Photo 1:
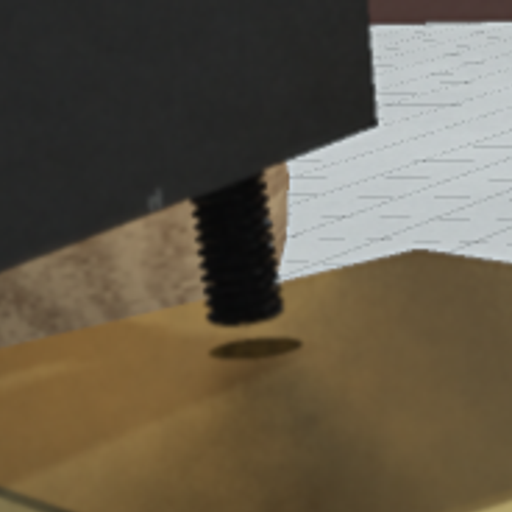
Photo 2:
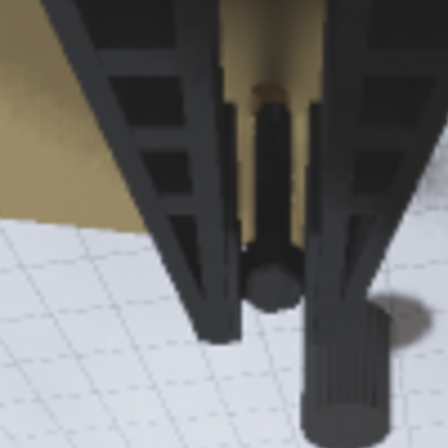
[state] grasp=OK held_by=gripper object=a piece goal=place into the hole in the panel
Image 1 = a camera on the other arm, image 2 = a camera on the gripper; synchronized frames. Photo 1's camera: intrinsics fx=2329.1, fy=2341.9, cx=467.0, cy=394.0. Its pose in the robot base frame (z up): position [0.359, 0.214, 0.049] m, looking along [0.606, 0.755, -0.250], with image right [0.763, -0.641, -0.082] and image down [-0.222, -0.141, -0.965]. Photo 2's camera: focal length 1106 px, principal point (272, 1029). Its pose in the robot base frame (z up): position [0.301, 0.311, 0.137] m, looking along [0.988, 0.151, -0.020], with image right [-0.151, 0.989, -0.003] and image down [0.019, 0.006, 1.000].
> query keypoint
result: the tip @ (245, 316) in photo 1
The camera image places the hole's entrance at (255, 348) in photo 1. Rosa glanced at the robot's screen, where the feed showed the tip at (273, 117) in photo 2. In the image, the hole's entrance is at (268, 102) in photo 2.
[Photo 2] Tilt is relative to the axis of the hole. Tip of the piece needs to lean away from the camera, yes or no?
No
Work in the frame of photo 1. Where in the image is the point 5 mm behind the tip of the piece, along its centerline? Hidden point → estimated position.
(234, 237)
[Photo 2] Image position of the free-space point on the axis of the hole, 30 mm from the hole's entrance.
(267, 336)
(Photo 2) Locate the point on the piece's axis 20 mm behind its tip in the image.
(272, 267)
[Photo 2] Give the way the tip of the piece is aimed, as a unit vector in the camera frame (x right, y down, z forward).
[0.01, -1.00, 0.07]
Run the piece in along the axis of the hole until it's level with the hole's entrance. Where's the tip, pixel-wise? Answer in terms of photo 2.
(273, 102)
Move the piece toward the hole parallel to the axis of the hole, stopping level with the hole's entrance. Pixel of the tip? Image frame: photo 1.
(249, 346)
